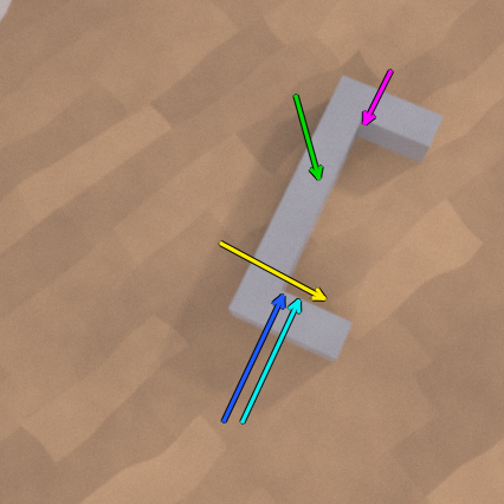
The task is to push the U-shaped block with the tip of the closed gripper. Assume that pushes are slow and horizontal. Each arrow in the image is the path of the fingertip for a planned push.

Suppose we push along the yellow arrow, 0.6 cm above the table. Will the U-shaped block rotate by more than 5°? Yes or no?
Yes
